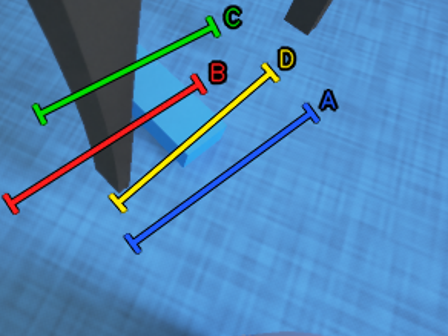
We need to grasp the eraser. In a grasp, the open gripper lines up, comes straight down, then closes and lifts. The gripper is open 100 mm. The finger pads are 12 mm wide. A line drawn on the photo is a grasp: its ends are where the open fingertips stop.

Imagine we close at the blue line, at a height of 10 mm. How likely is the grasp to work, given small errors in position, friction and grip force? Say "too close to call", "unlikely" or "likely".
unlikely
